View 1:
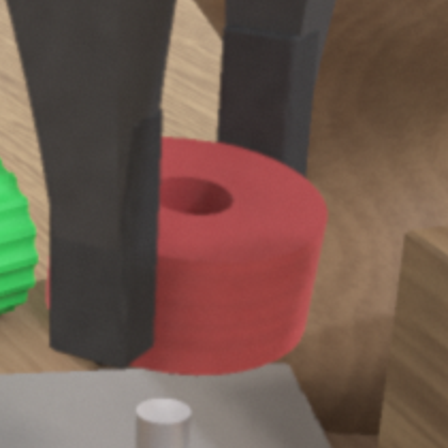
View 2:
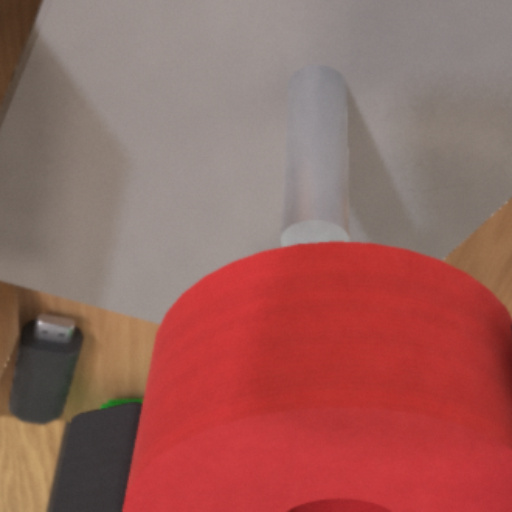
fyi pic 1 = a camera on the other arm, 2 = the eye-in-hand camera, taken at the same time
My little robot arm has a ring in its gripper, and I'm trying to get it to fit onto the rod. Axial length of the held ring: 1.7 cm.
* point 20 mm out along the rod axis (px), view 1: [169, 286]
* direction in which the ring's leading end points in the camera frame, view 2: [0.00, -0.63, 0.78]
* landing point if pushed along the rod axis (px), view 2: [336, 217]
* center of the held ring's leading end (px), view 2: [337, 368]
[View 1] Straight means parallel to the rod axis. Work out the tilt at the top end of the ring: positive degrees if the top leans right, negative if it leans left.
+5°
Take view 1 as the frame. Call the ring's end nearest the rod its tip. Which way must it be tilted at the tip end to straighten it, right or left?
right
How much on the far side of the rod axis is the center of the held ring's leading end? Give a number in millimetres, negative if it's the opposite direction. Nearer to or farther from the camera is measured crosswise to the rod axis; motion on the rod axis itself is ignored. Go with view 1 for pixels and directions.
-5
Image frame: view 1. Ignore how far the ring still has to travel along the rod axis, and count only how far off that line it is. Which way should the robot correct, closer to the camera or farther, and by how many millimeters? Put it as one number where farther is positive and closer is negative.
+5 mm
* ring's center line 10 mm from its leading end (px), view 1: [184, 242]
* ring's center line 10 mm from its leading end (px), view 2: [338, 458]
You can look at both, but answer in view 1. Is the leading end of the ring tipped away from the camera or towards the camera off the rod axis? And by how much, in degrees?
6° away
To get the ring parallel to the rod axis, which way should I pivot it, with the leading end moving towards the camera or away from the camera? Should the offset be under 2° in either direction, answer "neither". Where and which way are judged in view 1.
towards
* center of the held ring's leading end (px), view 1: [175, 306]
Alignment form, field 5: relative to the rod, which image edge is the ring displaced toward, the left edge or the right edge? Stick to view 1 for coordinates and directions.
Right edge
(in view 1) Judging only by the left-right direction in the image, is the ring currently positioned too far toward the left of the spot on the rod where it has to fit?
No
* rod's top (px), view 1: [163, 410]
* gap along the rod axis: 19 mm
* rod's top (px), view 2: [315, 241]
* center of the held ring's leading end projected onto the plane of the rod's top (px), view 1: [169, 427]
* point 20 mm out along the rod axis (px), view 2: [312, 397]
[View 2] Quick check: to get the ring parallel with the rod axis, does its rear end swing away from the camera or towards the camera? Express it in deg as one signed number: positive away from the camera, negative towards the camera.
8
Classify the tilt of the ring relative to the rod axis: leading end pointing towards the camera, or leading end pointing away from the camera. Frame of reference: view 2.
away
